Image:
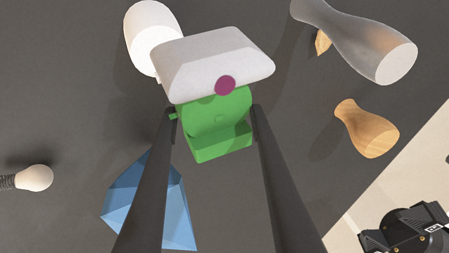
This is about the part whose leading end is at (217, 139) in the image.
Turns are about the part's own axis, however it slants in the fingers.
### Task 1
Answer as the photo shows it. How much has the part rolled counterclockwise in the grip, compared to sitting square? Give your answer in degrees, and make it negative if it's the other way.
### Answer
20
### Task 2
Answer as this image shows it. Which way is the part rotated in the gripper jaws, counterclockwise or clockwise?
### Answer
counterclockwise
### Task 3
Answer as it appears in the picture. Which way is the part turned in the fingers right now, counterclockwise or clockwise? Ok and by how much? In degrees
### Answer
counterclockwise, 20 degrees
